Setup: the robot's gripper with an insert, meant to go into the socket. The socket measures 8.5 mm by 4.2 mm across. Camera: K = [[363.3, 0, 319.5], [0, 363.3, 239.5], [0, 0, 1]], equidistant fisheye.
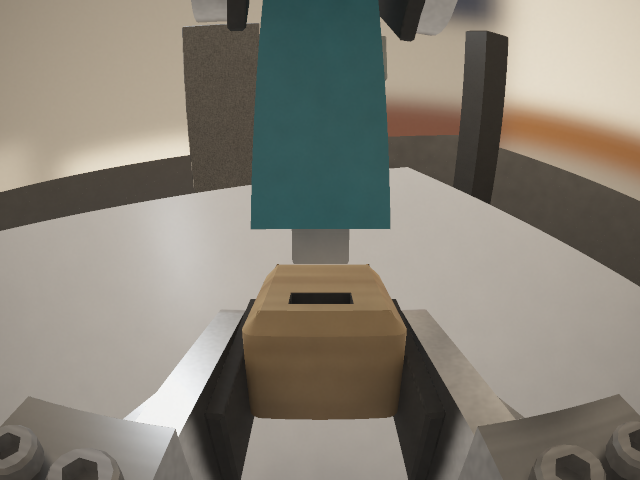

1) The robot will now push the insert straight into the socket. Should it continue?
Yes. It's lined up and straight, so push it straight in.
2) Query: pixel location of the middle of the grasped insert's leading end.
(320, 261)
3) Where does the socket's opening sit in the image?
(320, 298)
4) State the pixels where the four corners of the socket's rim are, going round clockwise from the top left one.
(291, 292), (350, 292), (352, 303), (289, 303)
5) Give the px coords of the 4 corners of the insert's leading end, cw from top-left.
(293, 258), (347, 258), (348, 264), (292, 264)
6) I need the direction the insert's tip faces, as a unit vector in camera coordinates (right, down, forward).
[0.00, 0.98, 0.21]
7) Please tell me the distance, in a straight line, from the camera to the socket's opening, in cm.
5.1 cm
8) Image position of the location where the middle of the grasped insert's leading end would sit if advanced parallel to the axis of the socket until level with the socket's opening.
(320, 298)
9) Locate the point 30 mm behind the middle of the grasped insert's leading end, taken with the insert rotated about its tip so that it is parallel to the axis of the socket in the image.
(320, 40)
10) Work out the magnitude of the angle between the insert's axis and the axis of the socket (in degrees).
0°
